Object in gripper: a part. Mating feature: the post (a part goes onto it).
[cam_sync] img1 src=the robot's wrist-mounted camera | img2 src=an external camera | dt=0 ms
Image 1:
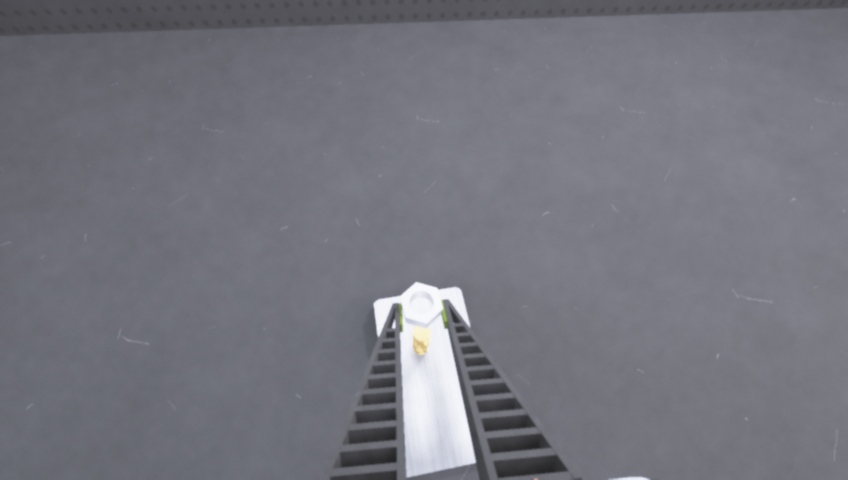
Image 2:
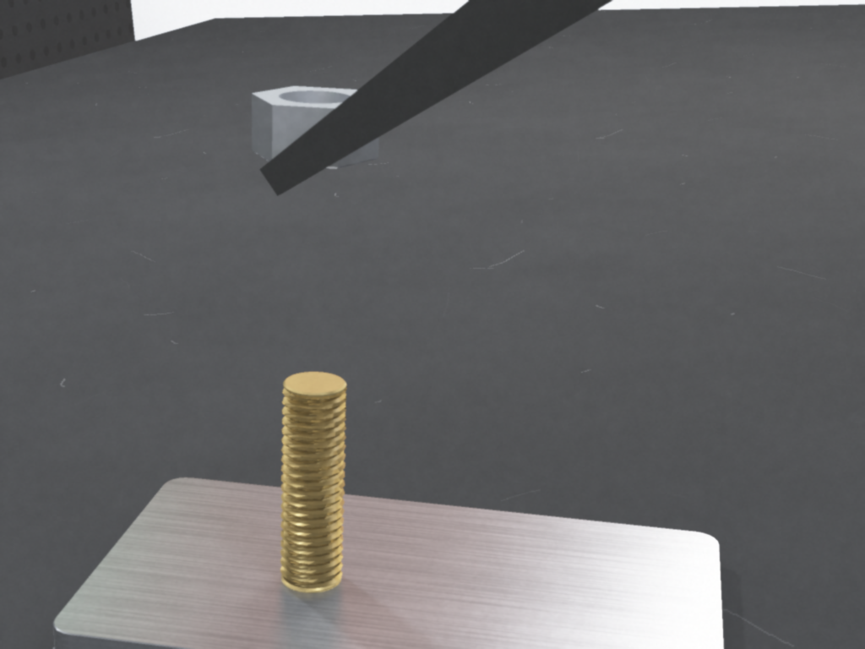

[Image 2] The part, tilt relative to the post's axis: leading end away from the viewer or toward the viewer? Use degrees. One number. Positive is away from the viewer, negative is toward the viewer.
0

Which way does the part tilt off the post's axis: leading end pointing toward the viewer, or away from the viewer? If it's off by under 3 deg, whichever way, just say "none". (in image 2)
none

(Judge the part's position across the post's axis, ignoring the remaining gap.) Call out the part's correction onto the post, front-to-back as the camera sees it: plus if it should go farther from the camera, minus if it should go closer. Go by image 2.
+0.8 mm

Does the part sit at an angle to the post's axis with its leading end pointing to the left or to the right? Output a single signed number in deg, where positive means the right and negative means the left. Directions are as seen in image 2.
0
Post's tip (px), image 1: [421, 331]
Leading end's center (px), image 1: [421, 309]
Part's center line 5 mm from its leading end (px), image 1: [421, 305]
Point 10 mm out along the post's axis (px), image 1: [422, 326]
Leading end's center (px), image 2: [314, 155]
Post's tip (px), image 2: [314, 382]
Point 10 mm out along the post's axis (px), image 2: [315, 319]
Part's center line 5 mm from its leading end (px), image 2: [315, 121]
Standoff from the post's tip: 35.2 mm
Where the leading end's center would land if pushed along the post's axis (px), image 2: [310, 384]
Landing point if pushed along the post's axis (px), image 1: [419, 331]

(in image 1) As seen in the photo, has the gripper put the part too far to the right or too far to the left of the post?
It has put it too far to the left.

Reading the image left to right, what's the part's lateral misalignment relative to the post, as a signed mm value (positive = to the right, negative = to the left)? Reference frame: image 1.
-1.0 mm
